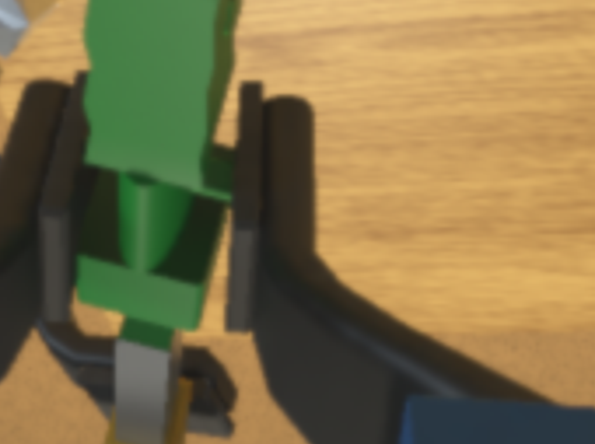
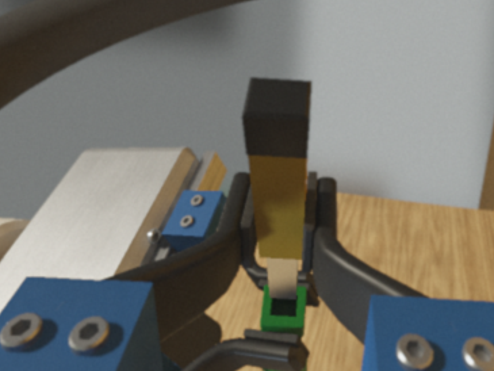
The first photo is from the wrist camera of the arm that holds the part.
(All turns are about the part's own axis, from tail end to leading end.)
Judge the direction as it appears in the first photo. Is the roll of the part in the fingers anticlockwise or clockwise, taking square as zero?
Clockwise
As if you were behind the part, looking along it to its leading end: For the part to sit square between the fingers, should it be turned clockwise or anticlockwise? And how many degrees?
Anticlockwise, 9.9°
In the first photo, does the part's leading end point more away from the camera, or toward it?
Away
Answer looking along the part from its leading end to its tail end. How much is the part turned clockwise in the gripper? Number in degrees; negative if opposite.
-9.9
